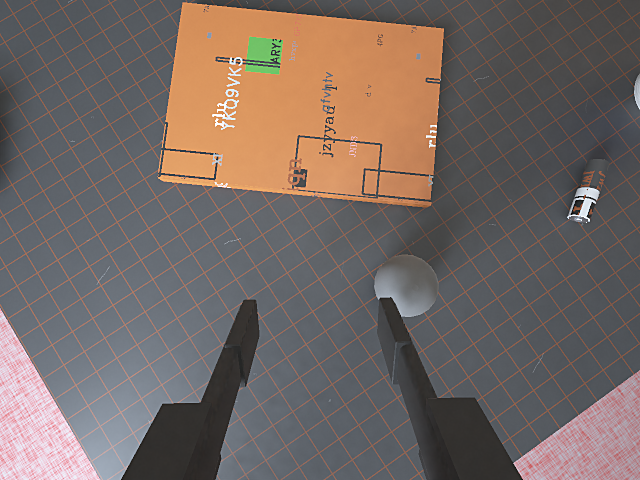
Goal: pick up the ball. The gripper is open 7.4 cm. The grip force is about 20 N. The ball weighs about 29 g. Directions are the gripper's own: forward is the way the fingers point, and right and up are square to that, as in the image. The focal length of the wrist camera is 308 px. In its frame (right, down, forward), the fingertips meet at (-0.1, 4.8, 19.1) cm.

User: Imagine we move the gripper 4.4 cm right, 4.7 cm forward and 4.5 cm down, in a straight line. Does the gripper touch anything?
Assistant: Yes.

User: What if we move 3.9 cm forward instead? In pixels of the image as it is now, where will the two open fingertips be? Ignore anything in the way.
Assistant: (267, 287) and (367, 285)

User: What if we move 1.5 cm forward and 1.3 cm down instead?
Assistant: (263, 320) and (372, 318)

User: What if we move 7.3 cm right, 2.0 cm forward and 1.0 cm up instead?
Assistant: (371, 285) and (482, 283)

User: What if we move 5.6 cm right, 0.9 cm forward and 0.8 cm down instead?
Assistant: (347, 318) and (459, 316)
